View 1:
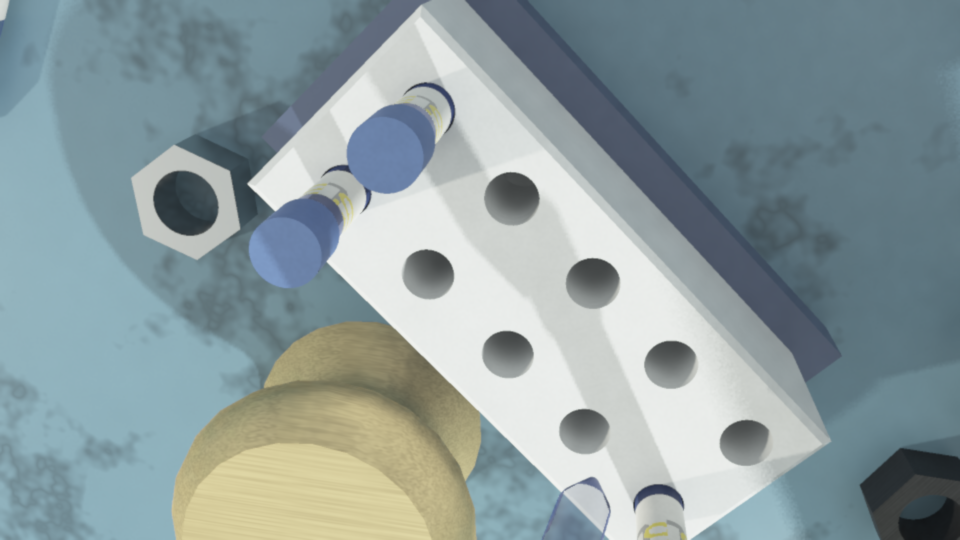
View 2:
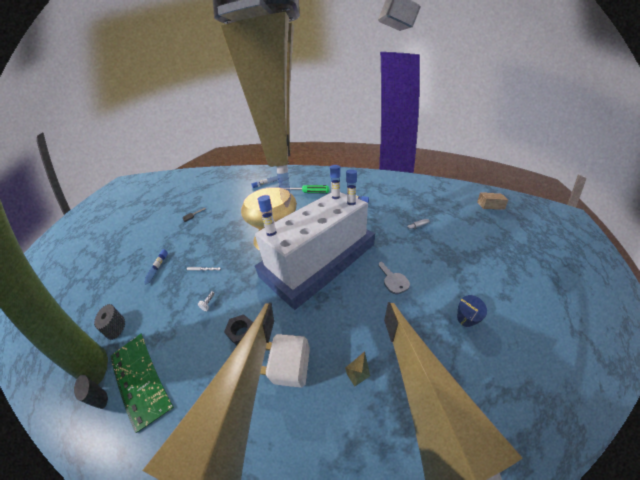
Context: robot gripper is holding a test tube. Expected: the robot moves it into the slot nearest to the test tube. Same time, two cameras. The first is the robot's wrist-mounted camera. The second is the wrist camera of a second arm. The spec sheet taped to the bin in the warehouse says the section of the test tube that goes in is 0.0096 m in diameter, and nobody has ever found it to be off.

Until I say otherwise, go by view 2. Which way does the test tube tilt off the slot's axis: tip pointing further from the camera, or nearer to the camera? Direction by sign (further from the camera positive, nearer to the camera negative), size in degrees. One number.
-10
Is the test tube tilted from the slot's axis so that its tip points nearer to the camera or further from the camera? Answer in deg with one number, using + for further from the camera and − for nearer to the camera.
-10
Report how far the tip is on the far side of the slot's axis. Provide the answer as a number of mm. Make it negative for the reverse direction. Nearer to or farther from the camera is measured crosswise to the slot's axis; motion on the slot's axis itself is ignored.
-1.7
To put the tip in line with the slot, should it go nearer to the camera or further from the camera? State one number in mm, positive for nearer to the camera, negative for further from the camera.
-1.7
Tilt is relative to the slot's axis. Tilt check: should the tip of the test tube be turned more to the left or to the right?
right
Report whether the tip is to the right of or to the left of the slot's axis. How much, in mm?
0.4 mm left
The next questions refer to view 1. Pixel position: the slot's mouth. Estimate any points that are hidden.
[584, 431]
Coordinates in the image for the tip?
[592, 482]
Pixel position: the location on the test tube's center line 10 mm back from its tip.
[582, 512]
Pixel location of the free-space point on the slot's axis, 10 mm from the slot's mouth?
[583, 457]
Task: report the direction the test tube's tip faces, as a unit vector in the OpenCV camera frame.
[0.29, -0.33, 0.90]
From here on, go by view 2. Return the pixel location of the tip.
[287, 207]
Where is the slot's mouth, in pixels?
[290, 222]
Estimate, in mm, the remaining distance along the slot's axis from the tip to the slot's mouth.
18.6 mm
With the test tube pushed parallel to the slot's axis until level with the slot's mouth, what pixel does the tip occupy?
[289, 223]
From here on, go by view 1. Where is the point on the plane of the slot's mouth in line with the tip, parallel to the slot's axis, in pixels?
[593, 432]
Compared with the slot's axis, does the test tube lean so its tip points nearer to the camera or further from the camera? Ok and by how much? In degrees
0°
